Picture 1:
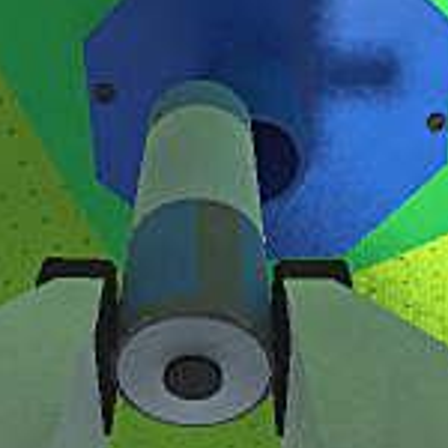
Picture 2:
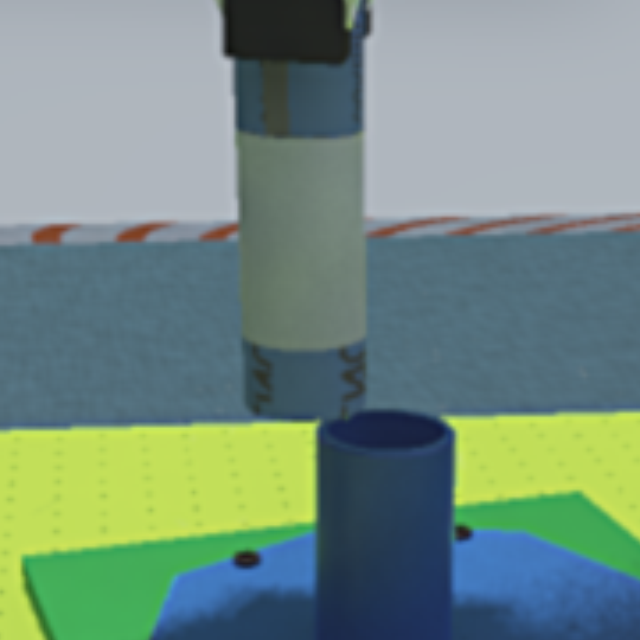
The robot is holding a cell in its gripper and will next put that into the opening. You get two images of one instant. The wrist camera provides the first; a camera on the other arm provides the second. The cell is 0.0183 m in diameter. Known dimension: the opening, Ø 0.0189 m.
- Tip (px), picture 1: (199, 126)
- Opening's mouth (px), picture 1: (251, 163)
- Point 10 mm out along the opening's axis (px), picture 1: (253, 189)
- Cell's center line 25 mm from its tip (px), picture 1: (198, 195)
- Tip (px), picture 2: (305, 404)
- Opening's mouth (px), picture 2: (386, 430)
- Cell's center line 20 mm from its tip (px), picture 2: (303, 276)
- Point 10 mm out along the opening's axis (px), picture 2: (387, 370)
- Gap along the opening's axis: 6.9 mm
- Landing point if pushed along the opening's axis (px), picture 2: (305, 447)
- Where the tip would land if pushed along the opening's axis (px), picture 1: (200, 110)

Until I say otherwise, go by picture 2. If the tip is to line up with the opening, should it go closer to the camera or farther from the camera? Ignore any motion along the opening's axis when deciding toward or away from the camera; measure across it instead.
Farther

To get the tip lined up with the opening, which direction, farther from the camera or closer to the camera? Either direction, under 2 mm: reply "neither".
Farther

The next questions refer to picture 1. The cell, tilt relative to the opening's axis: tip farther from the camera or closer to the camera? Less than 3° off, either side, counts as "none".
none

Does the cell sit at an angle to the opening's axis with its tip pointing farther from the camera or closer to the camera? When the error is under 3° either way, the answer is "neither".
neither
